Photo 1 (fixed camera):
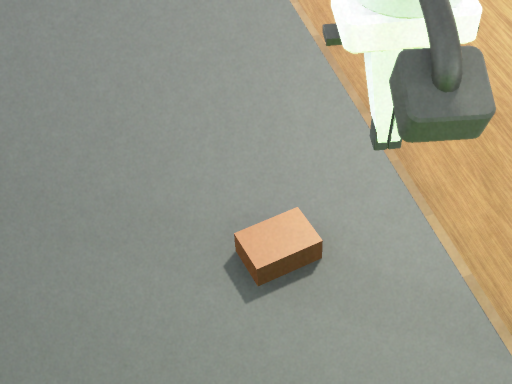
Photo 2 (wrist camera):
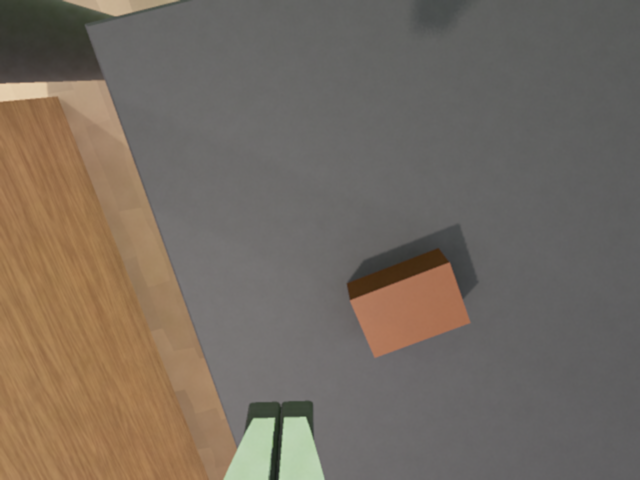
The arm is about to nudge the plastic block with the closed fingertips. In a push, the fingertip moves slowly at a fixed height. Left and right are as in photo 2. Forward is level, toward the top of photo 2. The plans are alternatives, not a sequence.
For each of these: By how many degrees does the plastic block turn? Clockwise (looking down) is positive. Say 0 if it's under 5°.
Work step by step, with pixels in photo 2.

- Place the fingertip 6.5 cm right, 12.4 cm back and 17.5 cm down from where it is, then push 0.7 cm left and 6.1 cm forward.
Center of mass: (406, 302)
Path: (383, 392) to (377, 320)
Looking along the push, its line passes 2.0 cm left of the center of mass.
Pushing on the left turns it clockwise.
Answer: 25

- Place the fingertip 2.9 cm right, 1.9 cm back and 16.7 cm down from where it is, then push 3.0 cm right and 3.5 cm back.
Center of mass: (406, 302)
Path: (338, 269) to (381, 316)
Looking along the push, its line passes 2.0 cm right of the center of mass.
Pushing on the right turns it counterclockwise.
Answer: -42

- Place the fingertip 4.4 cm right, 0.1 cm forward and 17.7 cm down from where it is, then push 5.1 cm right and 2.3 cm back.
Center of mass: (406, 302)
Path: (360, 235) to (433, 265)
Looking along the push, its line passes 2.9 cm left of the center of mass.
Pushing on the left turns it clockwise.
Answer: 29

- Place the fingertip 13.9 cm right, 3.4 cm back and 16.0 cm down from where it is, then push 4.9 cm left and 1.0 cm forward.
Center of mass: (406, 302)
Path: (504, 292) to (432, 279)
Looking along the push, its line passes 2.3 cm right of the center of mass.
Pushing on the right turns it counterclockwise.
Answer: -20

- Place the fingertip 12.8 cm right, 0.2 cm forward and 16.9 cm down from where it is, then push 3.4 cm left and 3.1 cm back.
Center of mass: (406, 302)
Path: (489, 236) to (434, 279)
The line of the push goes through the center of mass.
That leaves almost no lever to turn it.
Answer: 0
